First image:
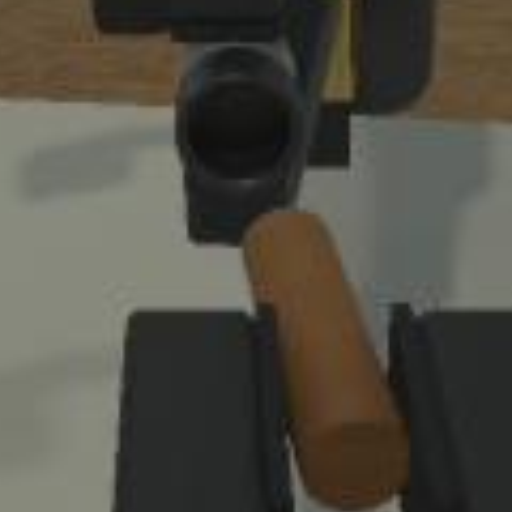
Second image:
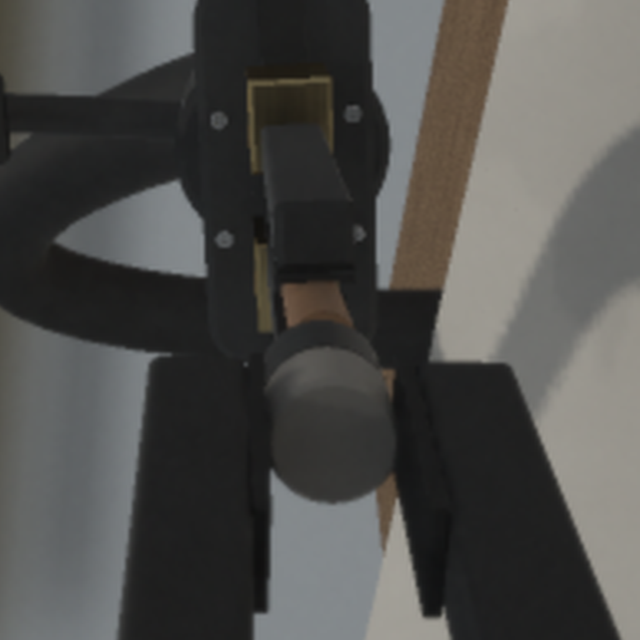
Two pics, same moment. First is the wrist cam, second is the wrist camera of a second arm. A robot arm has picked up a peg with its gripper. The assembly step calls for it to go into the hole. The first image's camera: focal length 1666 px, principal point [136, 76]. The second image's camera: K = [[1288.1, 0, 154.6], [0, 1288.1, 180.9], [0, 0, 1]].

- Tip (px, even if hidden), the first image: [286, 247]
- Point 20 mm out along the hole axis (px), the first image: [243, 201]
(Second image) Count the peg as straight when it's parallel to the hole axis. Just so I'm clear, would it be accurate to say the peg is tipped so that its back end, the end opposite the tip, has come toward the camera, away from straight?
No
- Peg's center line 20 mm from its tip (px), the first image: [313, 332]
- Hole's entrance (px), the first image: [239, 136]
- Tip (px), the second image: [324, 343]
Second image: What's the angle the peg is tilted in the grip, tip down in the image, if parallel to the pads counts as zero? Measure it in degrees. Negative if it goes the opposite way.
-6
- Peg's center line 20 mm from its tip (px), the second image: [317, 316]
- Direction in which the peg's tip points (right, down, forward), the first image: [-0.07, -0.37, 0.93]
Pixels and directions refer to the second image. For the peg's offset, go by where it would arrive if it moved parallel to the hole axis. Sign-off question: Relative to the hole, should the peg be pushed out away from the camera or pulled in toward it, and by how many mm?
In toward the camera, 5.2 mm
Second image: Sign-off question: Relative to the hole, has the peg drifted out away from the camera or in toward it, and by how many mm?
Out away from the camera, 5.2 mm
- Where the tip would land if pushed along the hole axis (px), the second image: [338, 406]
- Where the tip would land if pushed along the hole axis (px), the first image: [275, 153]
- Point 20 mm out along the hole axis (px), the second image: [311, 330]
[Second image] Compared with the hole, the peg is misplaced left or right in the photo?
Right
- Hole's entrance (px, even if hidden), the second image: [320, 375]
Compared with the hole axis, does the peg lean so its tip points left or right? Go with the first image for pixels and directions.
Left
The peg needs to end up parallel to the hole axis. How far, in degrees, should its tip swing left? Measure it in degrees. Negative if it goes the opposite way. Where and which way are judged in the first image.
-6
